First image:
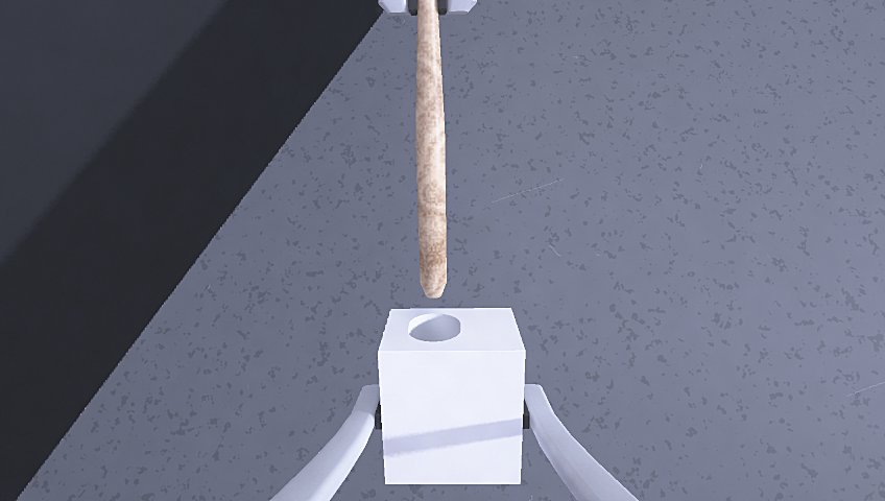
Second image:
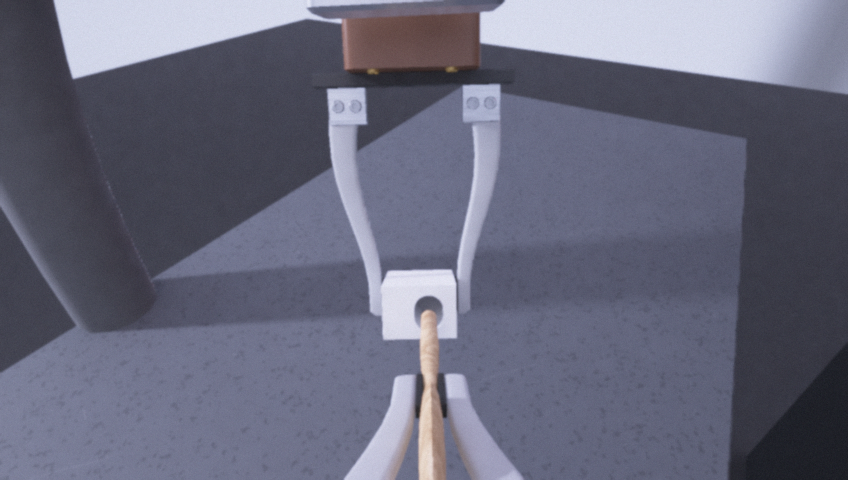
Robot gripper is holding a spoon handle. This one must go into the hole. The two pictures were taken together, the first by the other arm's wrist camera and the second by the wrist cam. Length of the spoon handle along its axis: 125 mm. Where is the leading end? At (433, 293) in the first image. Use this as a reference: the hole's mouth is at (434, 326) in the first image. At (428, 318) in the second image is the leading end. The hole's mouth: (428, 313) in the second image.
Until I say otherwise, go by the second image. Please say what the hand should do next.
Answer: It's lined up and straight, so slide it straight in.
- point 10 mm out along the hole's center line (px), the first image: (433, 291)
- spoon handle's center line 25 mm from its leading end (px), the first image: (431, 199)
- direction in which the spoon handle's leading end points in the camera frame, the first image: [0.01, 0.96, 0.27]
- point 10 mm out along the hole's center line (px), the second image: (428, 319)
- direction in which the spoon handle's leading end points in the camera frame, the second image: [0.00, -0.11, 0.99]
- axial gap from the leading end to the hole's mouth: 9 mm
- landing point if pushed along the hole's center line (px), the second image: (428, 313)
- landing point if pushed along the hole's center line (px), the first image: (434, 326)
